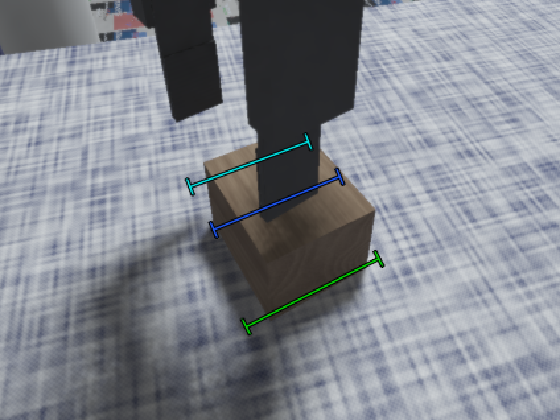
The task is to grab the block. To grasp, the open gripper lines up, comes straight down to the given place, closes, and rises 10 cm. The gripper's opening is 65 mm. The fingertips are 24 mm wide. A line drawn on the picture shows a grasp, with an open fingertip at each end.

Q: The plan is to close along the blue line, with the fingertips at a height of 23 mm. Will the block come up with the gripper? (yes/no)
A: yes
